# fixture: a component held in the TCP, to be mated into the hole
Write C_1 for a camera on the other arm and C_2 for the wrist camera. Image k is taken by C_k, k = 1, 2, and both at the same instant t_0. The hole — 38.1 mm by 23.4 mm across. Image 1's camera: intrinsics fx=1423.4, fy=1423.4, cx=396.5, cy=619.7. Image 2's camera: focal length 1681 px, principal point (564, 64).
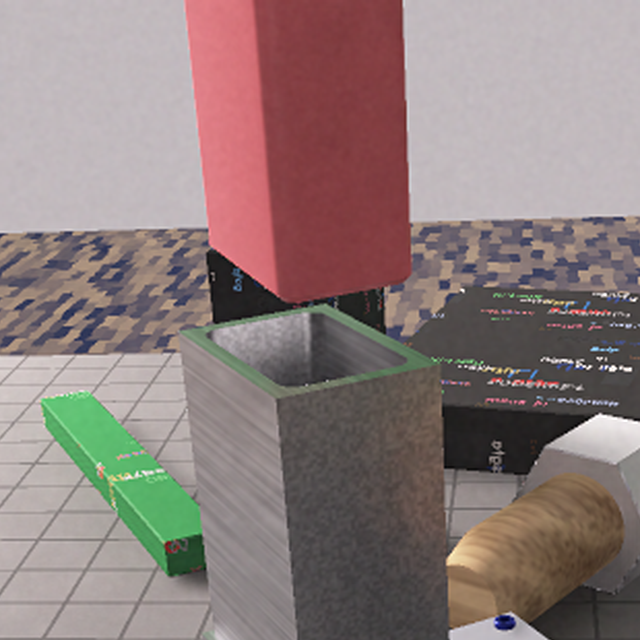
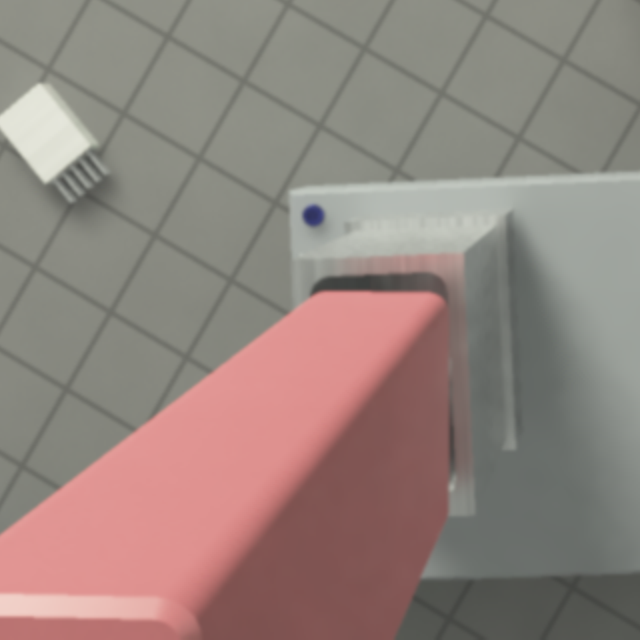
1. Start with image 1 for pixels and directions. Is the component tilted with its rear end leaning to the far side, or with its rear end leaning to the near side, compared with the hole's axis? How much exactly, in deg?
3° to the near side
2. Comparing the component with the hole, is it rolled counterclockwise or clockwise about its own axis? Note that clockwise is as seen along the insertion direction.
clockwise
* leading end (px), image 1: (307, 264)
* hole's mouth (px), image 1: (303, 346)
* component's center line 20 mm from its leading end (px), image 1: (298, 141)
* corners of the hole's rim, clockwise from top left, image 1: (199, 332), (317, 310), (415, 362), (285, 390)
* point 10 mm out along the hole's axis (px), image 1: (298, 289)
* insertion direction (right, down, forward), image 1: [0.05, 0.88, 0.47]
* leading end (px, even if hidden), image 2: (378, 409)
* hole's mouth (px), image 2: (382, 387)
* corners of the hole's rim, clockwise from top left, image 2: (309, 276), (446, 271), (456, 498), (318, 502)
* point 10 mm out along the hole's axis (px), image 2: (373, 397)
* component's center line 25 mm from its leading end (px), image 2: (349, 447)
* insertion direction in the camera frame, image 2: [0.05, 0.02, 1.00]
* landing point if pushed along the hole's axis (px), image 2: (391, 393)
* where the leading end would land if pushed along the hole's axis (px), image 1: (313, 347)
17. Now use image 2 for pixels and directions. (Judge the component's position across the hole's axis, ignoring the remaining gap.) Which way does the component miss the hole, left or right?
right
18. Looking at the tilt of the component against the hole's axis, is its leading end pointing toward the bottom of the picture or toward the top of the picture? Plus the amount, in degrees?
2° up
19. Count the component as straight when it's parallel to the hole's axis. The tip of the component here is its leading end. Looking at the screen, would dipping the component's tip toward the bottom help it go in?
Yes
